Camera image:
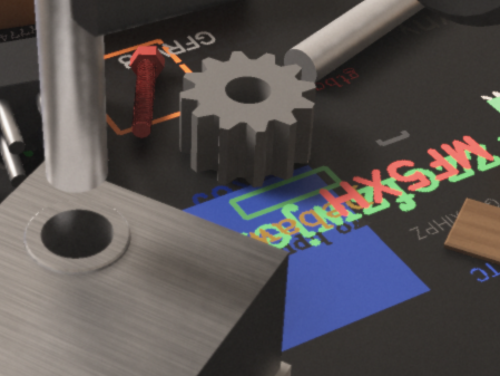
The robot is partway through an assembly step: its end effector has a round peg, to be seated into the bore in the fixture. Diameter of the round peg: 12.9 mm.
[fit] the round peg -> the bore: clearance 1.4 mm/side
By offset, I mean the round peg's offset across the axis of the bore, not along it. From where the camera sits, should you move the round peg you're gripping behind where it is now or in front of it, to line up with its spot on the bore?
In front
